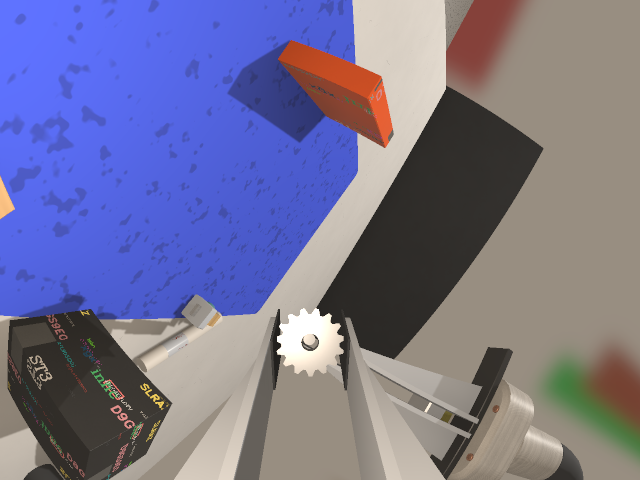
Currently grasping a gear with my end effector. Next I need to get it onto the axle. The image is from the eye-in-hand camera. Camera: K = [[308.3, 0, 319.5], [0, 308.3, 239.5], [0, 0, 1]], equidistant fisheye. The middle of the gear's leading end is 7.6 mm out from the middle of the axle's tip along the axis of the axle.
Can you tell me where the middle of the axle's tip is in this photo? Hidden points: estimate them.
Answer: (309, 339)
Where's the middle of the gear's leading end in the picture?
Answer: (310, 341)
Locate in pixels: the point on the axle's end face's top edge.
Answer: (309, 333)
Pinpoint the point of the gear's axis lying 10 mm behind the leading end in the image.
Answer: (310, 341)
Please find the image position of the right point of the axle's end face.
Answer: (315, 339)
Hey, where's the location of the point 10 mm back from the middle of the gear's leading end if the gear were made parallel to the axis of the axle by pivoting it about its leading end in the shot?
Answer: (312, 342)
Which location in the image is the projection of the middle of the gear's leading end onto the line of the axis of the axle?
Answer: (310, 339)
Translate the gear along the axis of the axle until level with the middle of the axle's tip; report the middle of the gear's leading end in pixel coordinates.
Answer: (308, 340)
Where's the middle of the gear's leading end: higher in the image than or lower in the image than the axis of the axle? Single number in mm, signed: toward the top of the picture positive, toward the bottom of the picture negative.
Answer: -0.5
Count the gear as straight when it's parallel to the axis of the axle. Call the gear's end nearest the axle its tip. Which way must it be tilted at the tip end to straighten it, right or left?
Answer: left
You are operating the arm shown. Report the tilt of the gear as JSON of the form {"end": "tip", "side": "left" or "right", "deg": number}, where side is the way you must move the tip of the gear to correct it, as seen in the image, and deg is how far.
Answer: {"end": "tip", "side": "left", "deg": 5}
